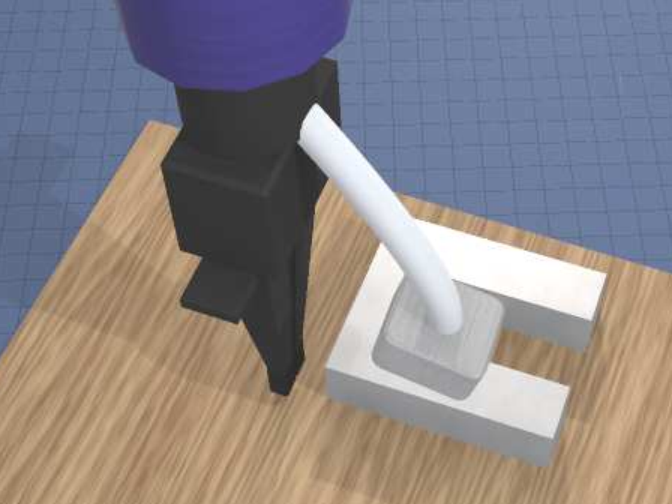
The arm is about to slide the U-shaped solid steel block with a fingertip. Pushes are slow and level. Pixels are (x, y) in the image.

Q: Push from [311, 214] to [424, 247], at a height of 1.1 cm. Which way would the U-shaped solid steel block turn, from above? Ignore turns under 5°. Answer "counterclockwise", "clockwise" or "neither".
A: clockwise

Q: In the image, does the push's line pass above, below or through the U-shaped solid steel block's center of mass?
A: Above it

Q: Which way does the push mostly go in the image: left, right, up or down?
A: right
